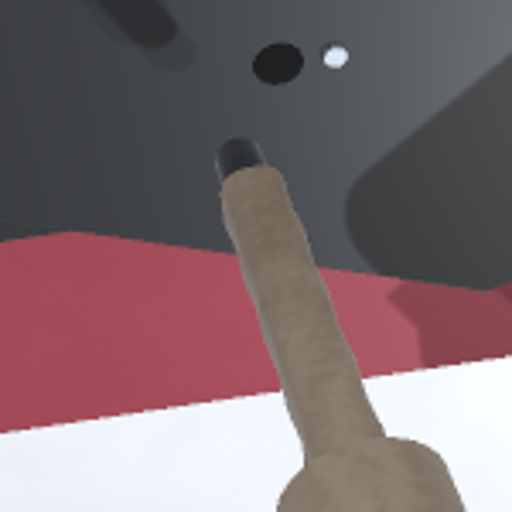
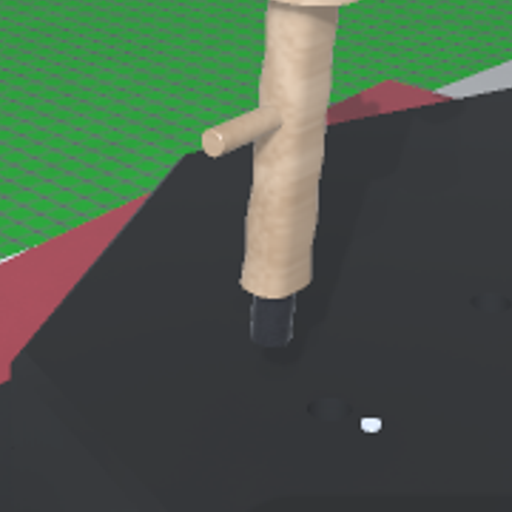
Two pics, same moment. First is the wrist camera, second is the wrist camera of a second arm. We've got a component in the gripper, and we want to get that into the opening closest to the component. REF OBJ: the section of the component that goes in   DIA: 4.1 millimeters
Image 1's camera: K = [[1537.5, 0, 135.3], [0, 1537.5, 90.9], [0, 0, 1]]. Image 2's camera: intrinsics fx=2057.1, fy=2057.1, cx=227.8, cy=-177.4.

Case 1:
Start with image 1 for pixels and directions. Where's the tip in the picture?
(237, 155)
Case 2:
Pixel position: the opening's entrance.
(278, 63)
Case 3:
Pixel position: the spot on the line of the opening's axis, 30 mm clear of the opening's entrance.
(344, 305)
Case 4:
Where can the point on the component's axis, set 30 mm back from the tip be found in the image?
(332, 414)
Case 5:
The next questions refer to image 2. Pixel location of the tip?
(270, 337)
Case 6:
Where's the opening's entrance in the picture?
(329, 409)
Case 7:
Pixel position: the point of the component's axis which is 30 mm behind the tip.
(298, 57)
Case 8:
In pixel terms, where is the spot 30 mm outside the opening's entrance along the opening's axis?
(335, 128)
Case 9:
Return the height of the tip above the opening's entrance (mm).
8 mm
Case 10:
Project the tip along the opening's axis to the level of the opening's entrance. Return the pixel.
(269, 406)
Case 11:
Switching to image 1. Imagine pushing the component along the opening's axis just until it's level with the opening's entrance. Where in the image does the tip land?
(225, 102)
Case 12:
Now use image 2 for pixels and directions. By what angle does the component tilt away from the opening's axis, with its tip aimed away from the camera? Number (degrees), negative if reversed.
+2
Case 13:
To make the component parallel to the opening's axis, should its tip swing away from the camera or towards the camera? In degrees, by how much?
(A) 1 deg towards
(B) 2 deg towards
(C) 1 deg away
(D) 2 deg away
B
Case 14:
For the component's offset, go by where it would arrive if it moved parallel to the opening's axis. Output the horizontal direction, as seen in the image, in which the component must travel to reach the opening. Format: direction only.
right
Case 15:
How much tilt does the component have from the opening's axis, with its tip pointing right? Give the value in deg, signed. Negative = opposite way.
-5
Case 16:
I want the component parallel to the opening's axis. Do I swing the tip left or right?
right
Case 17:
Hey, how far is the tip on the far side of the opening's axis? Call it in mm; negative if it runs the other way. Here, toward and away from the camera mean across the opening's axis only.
0
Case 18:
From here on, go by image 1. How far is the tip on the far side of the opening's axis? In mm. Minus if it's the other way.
+3
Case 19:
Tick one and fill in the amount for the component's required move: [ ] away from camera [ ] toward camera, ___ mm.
Toward camera, 3 mm
